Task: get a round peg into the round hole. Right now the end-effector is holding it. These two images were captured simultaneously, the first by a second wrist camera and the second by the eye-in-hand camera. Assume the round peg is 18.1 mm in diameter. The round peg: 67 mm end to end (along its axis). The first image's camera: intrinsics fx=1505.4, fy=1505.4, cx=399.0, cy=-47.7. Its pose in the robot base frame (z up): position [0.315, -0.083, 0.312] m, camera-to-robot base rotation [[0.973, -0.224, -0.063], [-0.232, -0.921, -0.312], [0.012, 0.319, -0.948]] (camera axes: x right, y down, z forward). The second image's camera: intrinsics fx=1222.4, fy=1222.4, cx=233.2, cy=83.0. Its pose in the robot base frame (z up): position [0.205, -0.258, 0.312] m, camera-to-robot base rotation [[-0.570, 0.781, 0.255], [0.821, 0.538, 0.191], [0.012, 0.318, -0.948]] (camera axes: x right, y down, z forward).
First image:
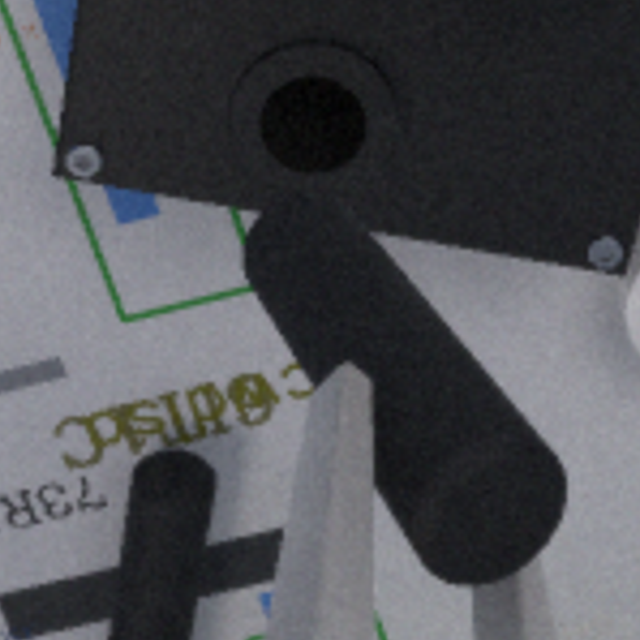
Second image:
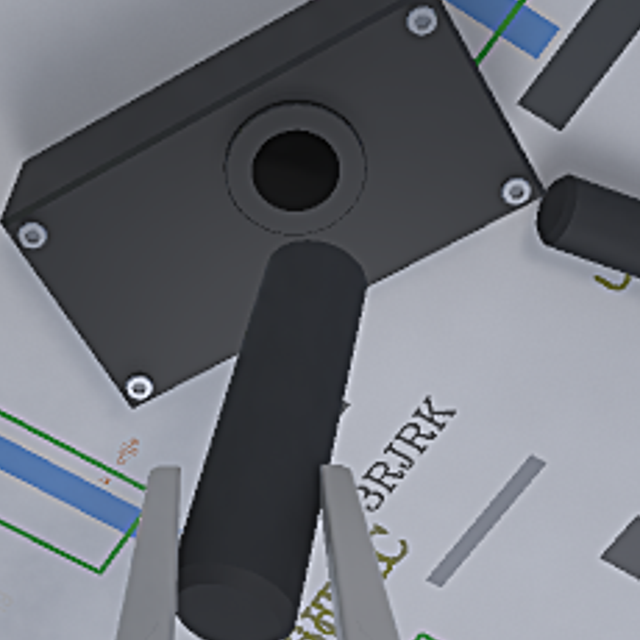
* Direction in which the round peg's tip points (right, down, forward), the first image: [-0.37, -0.26, 0.89]
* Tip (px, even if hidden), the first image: (298, 243)
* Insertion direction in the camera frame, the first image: [-0.01, -0.32, 0.95]
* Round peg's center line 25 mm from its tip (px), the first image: (358, 326)
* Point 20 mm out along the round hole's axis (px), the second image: (302, 211)
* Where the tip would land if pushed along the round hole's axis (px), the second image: (301, 176)
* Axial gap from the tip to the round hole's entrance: 43.5 mm
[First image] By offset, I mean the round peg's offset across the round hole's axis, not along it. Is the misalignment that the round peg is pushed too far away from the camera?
No
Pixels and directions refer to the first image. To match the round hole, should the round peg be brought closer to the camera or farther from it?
Farther
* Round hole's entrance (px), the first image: (313, 125)
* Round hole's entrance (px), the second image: (295, 171)
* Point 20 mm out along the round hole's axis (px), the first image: (307, 178)
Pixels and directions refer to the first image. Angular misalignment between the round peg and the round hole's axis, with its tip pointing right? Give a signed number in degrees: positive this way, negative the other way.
-21
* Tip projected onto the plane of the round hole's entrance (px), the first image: (311, 116)
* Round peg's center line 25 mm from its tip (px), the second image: (289, 378)
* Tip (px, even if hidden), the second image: (317, 272)
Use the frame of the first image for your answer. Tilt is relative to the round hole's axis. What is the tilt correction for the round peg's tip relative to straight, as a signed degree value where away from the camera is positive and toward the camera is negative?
-5°
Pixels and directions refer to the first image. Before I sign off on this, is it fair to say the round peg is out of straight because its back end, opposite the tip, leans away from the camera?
No
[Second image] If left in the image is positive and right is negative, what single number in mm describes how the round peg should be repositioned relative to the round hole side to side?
+1.1 mm
